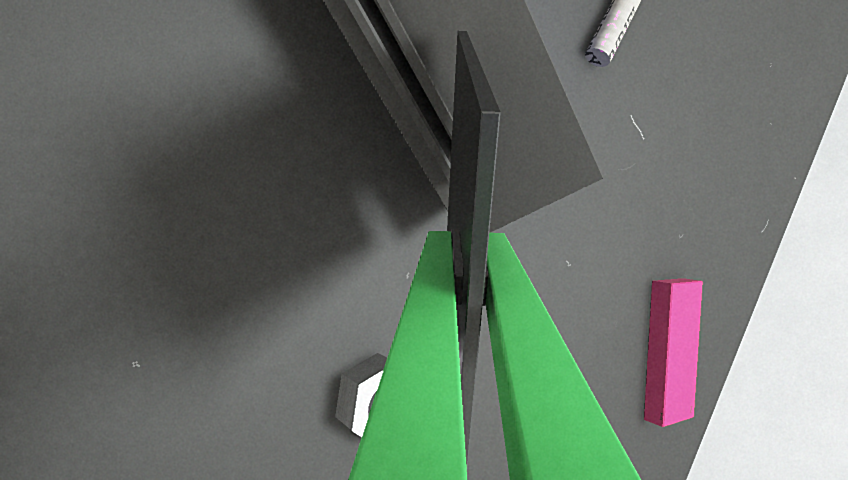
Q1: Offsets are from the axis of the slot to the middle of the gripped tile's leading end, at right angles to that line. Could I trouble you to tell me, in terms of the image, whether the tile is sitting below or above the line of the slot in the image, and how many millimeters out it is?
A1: Below, 21.0 mm
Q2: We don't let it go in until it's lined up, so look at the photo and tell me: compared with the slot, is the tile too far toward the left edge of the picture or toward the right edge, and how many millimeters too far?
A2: Toward the right edge, 13.8 mm
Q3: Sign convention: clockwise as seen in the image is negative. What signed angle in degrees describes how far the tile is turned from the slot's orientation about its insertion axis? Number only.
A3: -31.0
